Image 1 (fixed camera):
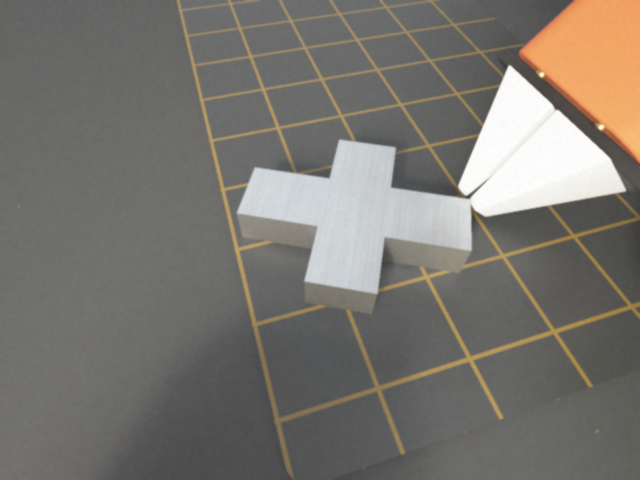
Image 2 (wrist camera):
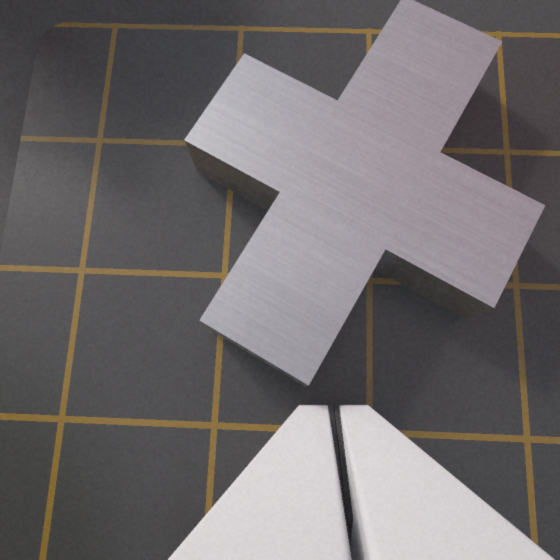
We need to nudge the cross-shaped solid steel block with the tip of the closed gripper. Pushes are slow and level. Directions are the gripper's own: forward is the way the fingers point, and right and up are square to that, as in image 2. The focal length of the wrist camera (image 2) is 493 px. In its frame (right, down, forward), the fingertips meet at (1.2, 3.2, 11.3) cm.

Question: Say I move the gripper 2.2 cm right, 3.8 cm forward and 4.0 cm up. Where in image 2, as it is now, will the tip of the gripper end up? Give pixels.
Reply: (414, 196)

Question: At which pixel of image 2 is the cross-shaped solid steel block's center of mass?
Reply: (355, 187)

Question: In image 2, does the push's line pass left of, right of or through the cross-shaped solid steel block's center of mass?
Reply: Right of it

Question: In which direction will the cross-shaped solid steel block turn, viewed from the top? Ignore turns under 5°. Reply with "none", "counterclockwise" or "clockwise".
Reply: counterclockwise
